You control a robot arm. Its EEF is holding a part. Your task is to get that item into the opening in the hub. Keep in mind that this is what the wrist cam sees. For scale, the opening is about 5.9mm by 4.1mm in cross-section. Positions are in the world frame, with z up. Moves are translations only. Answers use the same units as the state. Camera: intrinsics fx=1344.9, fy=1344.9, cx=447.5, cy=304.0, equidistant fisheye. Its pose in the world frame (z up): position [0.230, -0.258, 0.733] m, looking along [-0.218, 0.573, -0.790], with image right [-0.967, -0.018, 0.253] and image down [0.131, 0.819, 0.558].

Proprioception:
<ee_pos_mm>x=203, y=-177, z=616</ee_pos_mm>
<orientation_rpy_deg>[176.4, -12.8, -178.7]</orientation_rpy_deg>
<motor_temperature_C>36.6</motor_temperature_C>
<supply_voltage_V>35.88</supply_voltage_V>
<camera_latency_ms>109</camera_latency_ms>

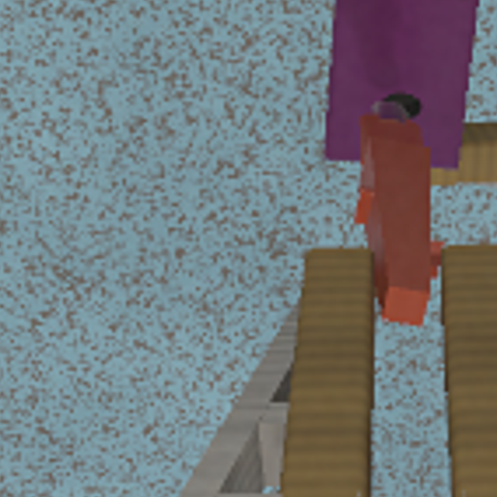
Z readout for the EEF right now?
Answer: 616 mm
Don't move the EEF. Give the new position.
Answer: x=203, y=-177, z=616
